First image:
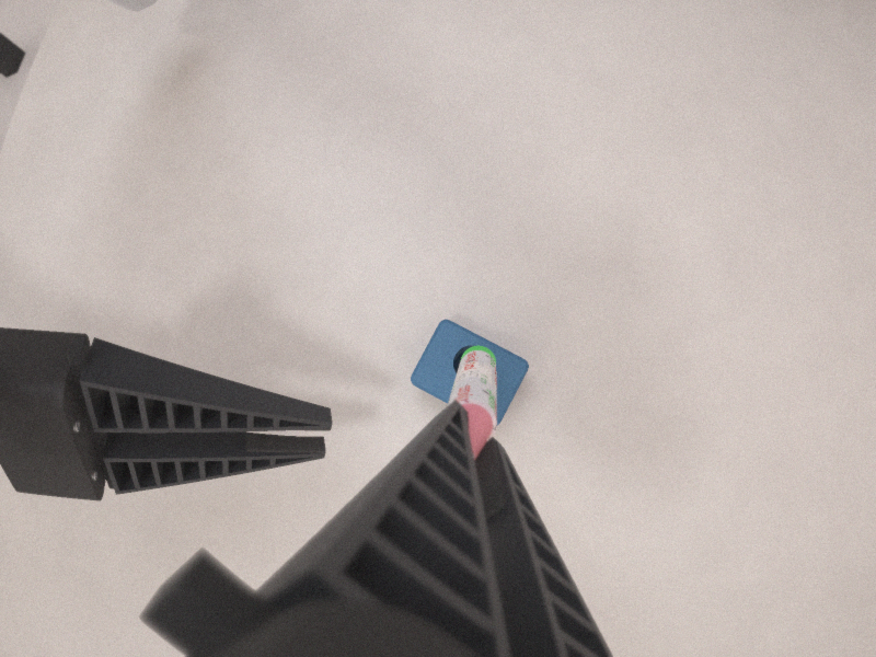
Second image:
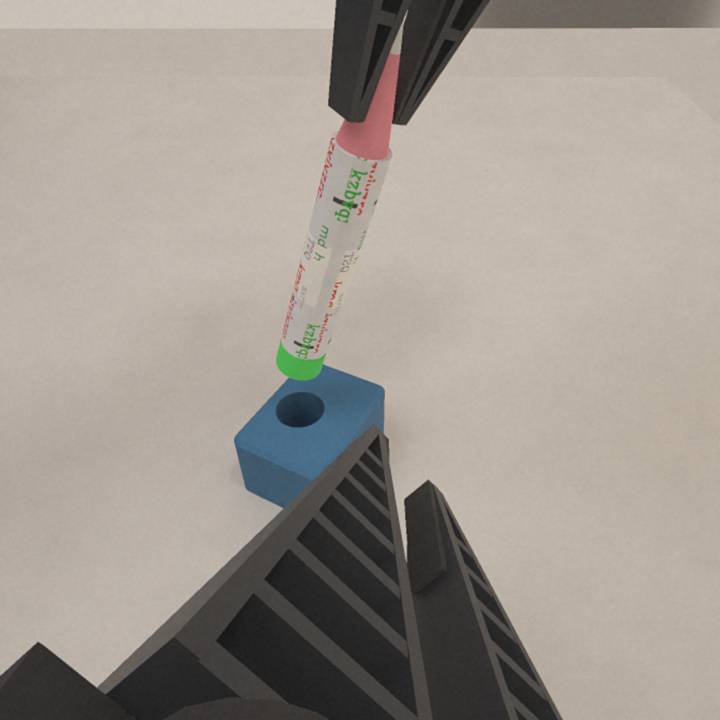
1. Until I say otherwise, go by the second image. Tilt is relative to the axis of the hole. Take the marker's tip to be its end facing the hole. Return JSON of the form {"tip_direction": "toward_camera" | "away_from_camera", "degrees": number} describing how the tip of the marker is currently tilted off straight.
{"tip_direction": "away_from_camera", "degrees": 6}

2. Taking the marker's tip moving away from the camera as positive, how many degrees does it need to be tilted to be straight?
-6°

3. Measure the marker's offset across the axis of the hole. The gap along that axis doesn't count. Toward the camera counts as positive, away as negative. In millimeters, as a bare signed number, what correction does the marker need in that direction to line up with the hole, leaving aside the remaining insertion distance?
3.3

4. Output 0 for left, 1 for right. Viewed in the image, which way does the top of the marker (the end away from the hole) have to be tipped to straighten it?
0

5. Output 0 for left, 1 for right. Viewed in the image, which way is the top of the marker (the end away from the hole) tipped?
1

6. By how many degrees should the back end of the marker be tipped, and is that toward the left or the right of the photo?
16°, toward the left.

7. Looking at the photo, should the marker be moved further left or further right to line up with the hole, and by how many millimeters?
Further left, 1.3 mm

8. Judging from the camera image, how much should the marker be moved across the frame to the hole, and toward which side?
1.3 mm toward the left
